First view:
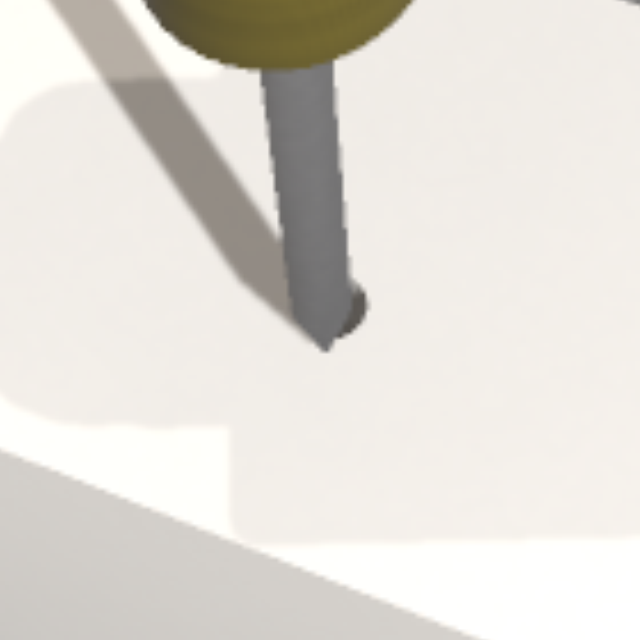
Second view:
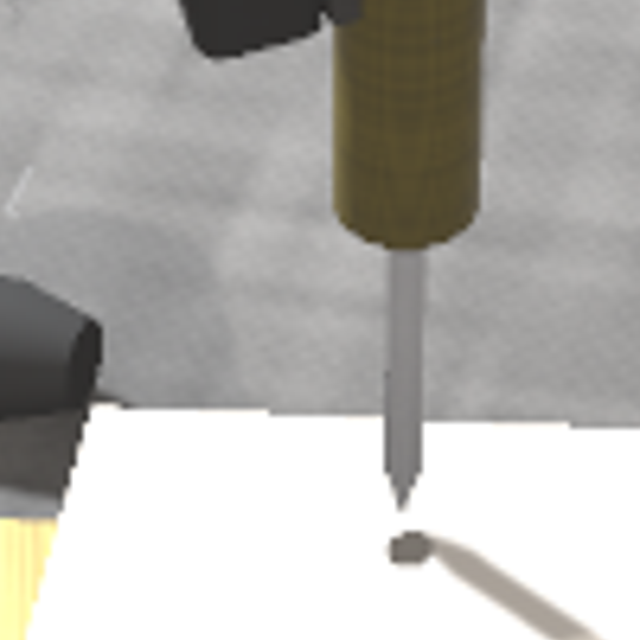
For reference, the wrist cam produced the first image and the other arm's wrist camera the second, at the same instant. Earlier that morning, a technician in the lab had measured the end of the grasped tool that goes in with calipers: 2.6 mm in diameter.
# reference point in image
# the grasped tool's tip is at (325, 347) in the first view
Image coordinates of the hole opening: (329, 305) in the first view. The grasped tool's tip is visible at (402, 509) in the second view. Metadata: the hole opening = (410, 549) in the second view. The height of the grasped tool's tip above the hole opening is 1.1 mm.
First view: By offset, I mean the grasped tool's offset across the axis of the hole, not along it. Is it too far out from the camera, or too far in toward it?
Too far in toward the camera, 3 mm.
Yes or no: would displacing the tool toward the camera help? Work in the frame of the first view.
No
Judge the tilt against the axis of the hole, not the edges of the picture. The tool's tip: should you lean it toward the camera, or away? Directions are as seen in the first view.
toward
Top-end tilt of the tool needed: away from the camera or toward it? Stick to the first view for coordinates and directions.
The top end needs tilting 2° away from the camera.
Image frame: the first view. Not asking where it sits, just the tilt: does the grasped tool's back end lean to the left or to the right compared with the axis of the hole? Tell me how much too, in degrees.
left, 5°
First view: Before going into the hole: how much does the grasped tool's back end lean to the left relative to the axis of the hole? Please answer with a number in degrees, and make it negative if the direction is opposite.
5
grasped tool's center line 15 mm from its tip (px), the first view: (306, 165)
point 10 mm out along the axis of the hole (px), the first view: (339, 182)
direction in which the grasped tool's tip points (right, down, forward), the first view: [0.14, 0.27, 0.95]
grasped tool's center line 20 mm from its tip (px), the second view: (405, 300)
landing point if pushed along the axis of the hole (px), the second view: (403, 520)
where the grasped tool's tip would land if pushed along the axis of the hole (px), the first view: (324, 360)
